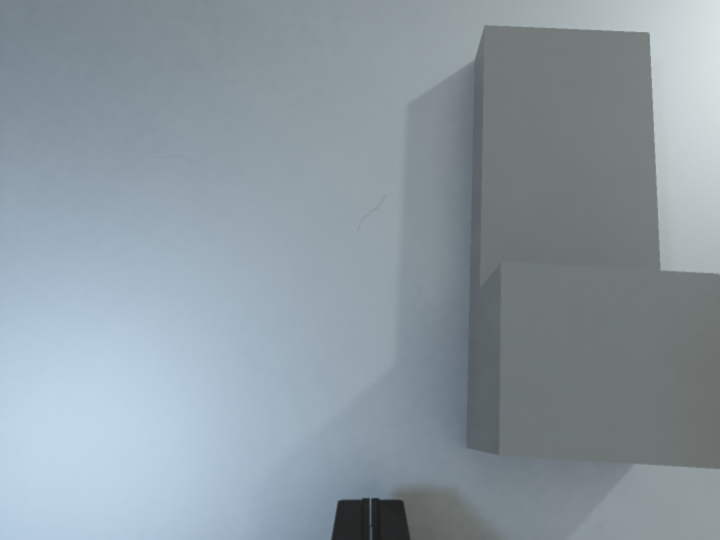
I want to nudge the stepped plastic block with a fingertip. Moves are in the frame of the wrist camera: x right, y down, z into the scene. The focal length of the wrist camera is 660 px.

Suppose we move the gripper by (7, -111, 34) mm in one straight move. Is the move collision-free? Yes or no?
Yes
